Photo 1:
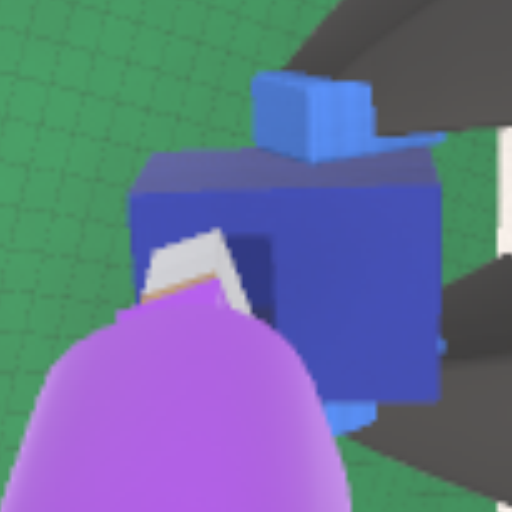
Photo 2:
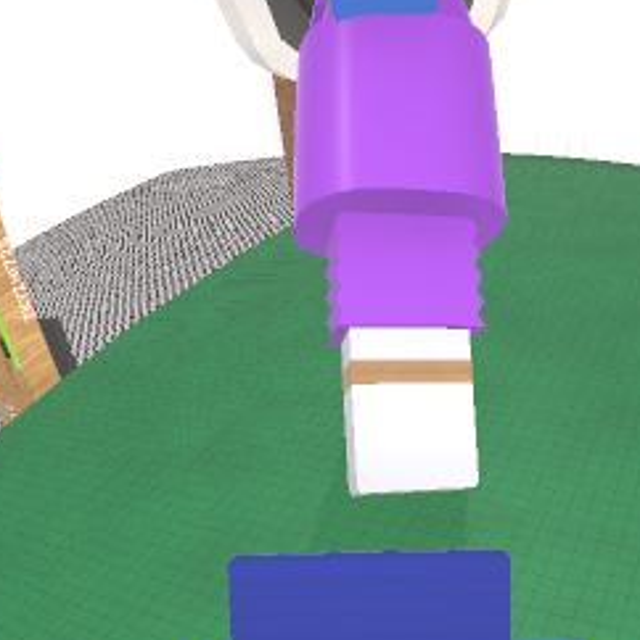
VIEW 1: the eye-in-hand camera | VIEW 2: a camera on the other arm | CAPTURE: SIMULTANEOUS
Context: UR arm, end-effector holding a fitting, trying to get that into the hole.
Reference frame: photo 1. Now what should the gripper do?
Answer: Tilt the fitting's back end 3.5 degrees to the left, pivoting on its tip. Turn it 16.7 degrees clockwise, as seen from its back end. Shift the fitting 2.3 mm to the right and 1.8 mm further from the camera. Then slide it straight in.
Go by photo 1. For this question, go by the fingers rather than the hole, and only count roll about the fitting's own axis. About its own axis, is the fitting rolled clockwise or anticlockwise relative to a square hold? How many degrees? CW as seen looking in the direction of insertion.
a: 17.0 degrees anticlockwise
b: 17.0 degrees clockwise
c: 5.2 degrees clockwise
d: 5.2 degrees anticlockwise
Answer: a
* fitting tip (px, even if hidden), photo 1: (211, 301)
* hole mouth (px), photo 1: (238, 303)
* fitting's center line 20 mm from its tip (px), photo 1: (200, 406)
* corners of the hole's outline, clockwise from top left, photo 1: (199, 238), (269, 236), (275, 366), (208, 368)
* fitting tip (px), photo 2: (412, 491)
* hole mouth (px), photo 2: (388, 551)
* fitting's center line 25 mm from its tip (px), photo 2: (400, 259)
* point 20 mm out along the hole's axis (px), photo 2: (387, 354)
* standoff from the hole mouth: 6.0 mm
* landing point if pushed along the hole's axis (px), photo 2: (413, 550)
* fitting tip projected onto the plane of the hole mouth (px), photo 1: (218, 279)
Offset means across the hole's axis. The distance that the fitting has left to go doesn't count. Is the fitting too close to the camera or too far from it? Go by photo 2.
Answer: Too far
